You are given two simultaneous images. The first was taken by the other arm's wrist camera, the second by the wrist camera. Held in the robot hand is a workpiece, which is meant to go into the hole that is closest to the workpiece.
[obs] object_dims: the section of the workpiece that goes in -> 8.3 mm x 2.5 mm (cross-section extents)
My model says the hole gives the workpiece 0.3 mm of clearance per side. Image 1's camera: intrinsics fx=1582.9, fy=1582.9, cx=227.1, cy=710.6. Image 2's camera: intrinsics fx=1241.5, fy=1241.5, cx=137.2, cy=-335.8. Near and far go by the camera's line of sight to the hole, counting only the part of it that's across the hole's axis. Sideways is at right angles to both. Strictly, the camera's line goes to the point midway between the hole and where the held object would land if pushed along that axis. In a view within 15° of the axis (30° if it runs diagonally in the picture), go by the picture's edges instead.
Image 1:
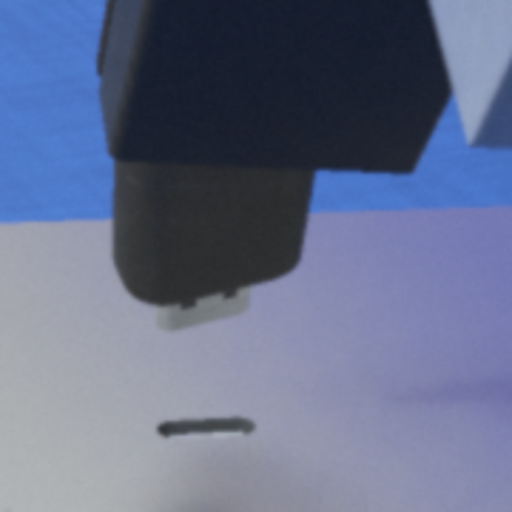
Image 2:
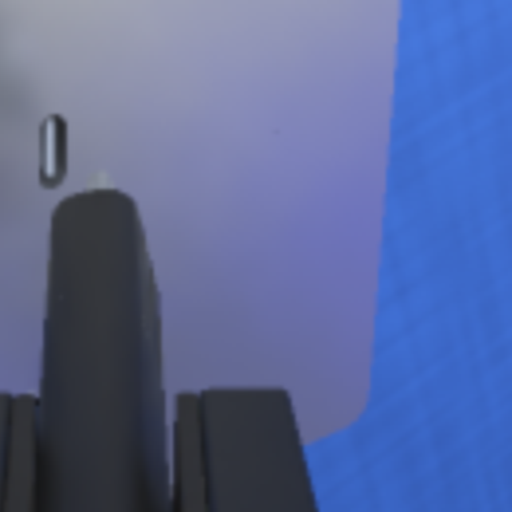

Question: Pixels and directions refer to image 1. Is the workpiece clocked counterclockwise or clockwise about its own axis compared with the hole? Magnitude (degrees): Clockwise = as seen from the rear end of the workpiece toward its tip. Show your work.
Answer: Across its tip, its midline runs from (156, 324) to (247, 302)
Matched to the hole, that would run from (153, 316) to (249, 310)
So it's rolled about 12° counterclockwise
Final answer: 12 degrees counterclockwise
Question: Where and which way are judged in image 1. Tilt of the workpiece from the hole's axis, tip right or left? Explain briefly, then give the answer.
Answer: Tip at (202, 313)
10 mm back along its center line: (209, 232)
If it were straight, that would be at (205, 199)
The difference has a component of 5.4 px right
At about 12.56 px/mm, that's 5.4 / 12.56 = 0.4 mm
Its rear end leans asin(0.4 / 10) = 2° that way, so its tip points left
Final answer: Left
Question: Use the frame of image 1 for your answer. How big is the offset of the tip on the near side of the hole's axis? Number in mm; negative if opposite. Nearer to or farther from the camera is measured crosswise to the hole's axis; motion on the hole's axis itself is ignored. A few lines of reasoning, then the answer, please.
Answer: Image 1: tip at (202, 313), hole at (206, 427)
Image 2: tip at (106, 206), hole at (52, 152)
Let g be the gap along the axis, d the offset away from image 1's camera, and s the offset to the right in image 1
s ≈ -0.7 mm
In image 1 it looks 9.5 mm out along the axis: 0.86 g + 0.51 d = 9.5
In image 2 it looks 1.5 mm across the axis (right is positive): 0.81 d - 0.59 s = 1.5
Solving: g = 10.3 mm, d = 1.3 mm
Final answer: -1.3
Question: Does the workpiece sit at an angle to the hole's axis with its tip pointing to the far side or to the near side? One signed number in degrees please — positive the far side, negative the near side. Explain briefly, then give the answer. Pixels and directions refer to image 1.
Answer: If it were straight, the workpiece would be seen about 63° from end-on
It's seen about 39° from end-on
Its rear end leans 63 - 39 = 24° to the near side, so its tip points to the far side
Final answer: 24
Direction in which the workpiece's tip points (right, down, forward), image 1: [-0.08, 0.41, 0.91]
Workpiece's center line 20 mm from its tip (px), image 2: (105, 369)
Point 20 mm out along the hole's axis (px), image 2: (136, 282)
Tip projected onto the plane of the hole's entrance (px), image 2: (65, 144)
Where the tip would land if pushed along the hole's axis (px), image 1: (198, 419)
